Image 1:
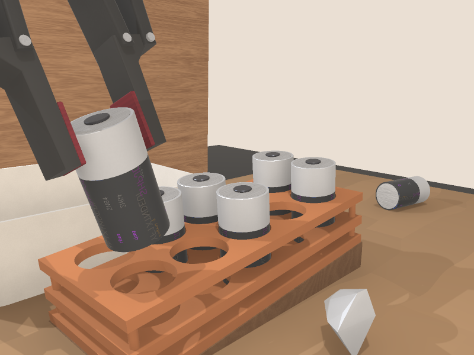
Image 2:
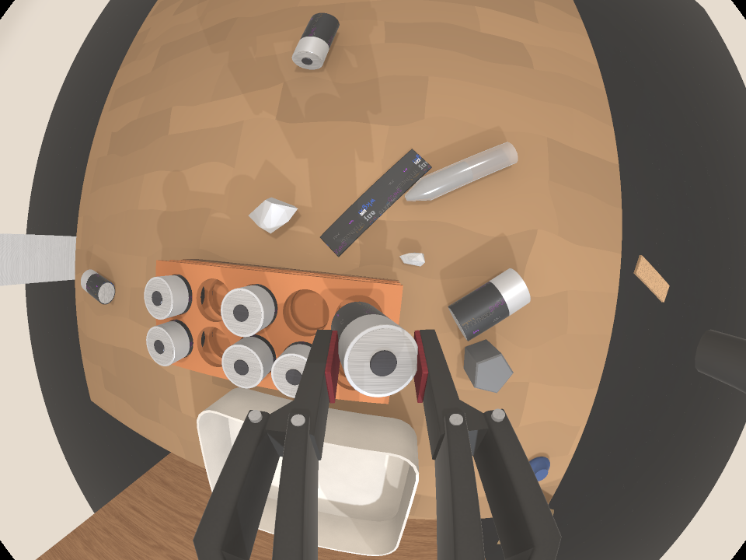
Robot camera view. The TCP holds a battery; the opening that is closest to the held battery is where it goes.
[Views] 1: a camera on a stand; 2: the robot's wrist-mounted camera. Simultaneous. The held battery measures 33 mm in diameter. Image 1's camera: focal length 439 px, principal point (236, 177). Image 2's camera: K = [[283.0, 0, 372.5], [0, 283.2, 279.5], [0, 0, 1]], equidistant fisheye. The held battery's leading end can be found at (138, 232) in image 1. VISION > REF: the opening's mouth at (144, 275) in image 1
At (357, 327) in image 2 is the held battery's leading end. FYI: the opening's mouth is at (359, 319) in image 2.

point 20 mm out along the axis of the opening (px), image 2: (357, 325)
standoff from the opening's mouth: 25 mm
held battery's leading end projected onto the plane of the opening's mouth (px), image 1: (143, 276)
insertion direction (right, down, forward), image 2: [0.00, -0.07, 1.00]

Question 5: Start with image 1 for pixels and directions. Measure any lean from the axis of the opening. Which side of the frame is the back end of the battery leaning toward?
Left

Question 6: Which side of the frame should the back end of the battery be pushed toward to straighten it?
Right
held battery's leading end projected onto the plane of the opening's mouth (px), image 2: (359, 319)
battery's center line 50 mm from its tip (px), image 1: (105, 142)
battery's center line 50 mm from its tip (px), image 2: (376, 354)

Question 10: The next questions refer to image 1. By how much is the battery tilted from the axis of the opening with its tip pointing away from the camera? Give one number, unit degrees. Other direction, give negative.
+7

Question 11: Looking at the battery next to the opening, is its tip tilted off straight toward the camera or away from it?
Its tip is tilted off away from the camera.

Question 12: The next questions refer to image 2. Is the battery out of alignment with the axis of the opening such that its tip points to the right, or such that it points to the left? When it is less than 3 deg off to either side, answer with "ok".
left

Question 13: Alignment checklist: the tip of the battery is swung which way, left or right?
left

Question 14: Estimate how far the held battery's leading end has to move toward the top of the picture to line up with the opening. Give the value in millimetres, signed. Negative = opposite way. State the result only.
0

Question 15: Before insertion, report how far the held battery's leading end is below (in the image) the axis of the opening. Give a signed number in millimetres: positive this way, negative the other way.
0
